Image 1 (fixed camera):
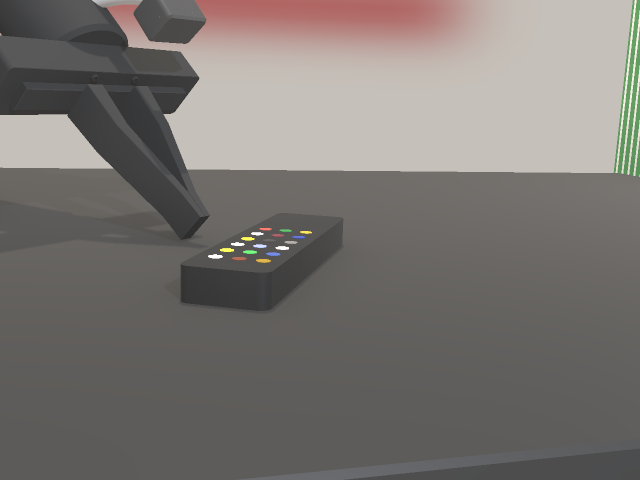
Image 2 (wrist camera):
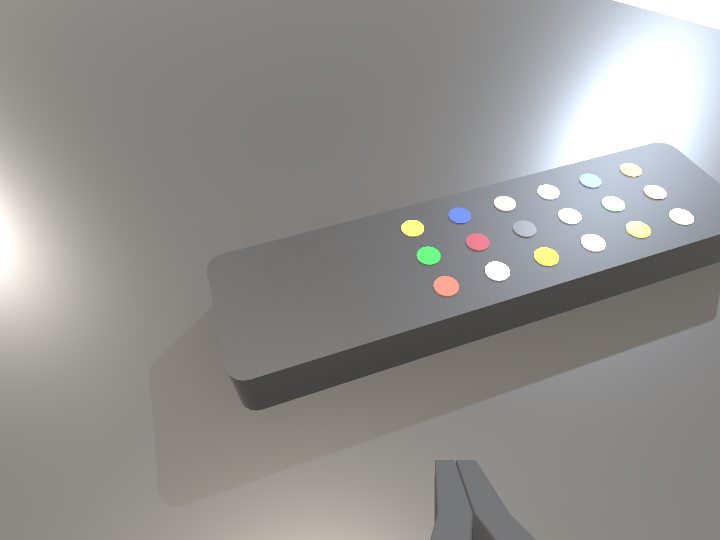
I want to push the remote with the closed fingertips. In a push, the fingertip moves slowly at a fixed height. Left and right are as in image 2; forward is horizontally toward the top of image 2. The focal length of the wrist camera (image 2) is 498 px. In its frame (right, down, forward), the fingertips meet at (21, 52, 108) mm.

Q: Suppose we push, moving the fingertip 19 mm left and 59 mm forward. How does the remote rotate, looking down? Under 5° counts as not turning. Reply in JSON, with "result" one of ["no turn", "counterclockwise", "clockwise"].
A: {"result": "clockwise"}

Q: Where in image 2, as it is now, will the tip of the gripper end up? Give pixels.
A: (366, 292)

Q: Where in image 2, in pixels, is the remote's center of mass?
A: (484, 258)
